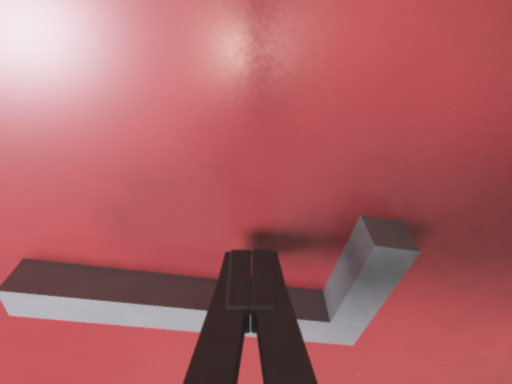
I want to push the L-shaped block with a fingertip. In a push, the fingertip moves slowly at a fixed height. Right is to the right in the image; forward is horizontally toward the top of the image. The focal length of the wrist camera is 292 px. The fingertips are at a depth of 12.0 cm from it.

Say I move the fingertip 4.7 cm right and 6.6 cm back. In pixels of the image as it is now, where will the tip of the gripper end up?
(338, 344)

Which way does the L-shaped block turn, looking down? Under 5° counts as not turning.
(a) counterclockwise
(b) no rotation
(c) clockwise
c

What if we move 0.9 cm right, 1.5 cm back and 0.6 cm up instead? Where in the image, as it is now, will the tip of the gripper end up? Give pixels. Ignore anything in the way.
(273, 298)

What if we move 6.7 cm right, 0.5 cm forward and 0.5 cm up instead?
(422, 263)
